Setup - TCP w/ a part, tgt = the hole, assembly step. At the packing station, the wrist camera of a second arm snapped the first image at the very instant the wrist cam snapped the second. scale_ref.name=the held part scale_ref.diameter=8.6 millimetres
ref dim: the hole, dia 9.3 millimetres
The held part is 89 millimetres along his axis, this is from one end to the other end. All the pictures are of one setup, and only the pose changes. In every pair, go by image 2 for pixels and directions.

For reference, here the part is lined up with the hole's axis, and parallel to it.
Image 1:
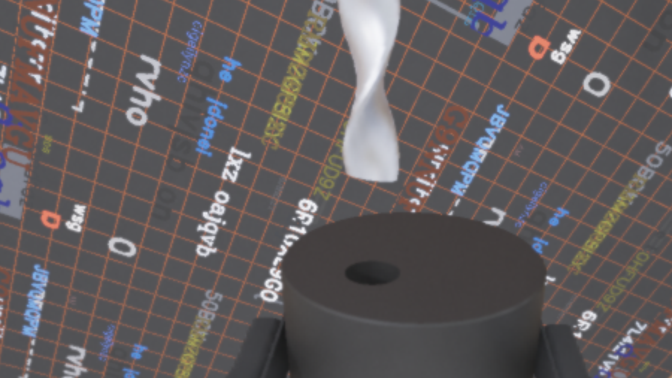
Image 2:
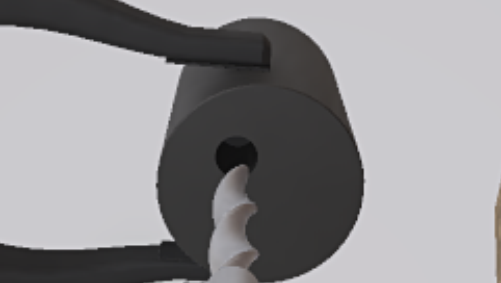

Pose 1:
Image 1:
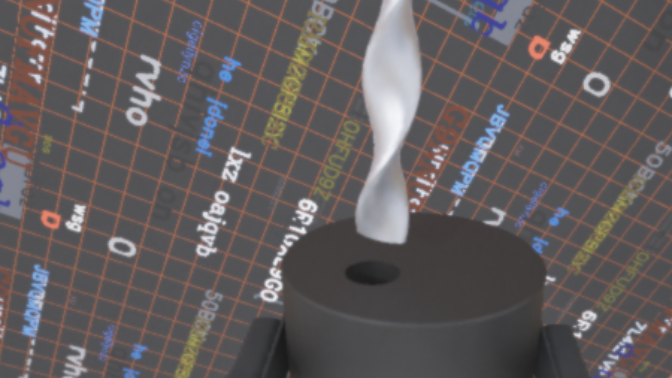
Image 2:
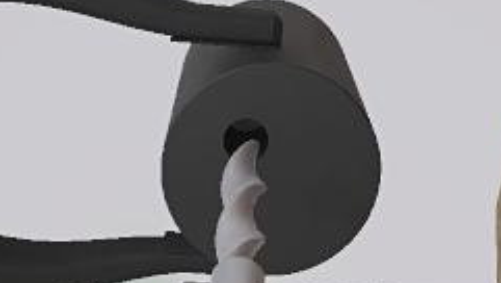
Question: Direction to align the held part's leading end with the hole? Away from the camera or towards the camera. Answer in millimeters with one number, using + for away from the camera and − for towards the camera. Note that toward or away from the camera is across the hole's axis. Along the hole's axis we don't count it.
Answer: -1
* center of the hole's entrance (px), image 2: (245, 141)
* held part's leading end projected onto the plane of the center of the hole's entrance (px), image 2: (245, 148)
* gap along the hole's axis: 7 mm

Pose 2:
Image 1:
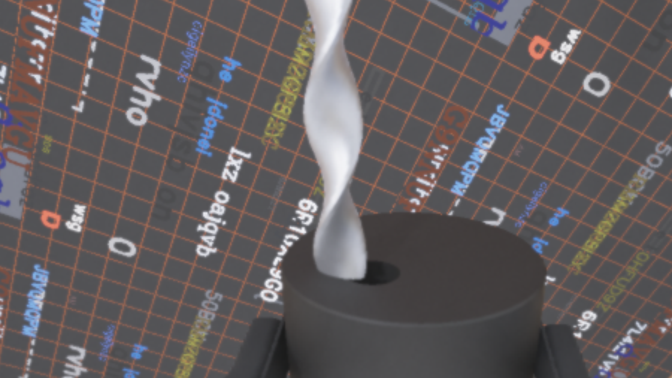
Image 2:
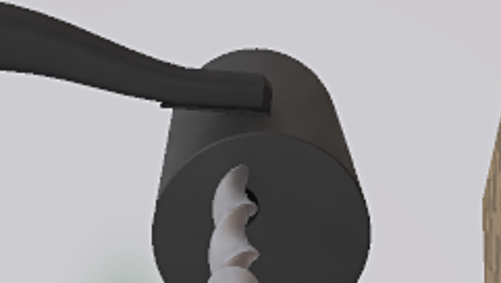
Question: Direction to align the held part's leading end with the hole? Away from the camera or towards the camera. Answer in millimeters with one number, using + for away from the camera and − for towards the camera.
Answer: 5
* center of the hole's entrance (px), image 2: (236, 207)
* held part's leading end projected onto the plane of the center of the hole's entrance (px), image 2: (235, 182)
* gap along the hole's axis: 0 mm
